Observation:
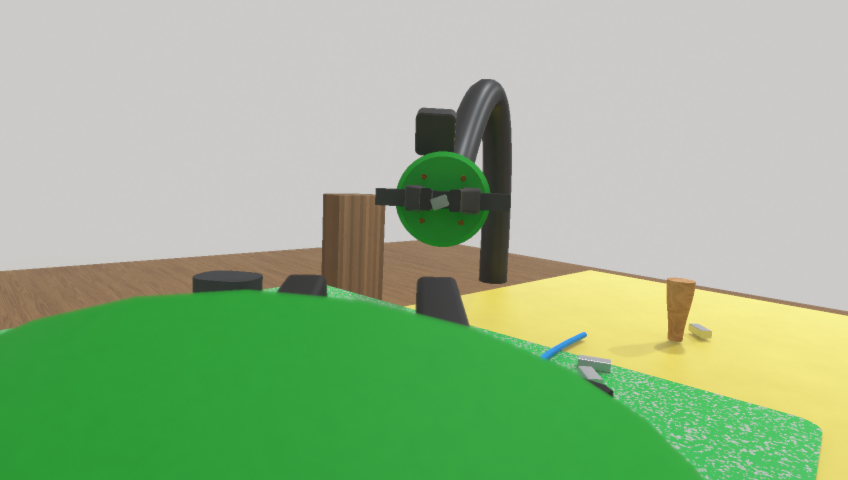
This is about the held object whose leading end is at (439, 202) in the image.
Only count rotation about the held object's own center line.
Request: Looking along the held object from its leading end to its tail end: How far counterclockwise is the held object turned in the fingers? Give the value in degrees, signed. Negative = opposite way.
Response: 22

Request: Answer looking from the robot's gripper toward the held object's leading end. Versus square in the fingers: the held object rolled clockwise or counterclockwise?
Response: Clockwise

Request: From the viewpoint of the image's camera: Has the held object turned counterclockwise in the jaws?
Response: Yes

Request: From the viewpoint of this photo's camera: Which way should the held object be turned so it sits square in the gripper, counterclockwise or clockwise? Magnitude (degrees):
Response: 22° clockwise
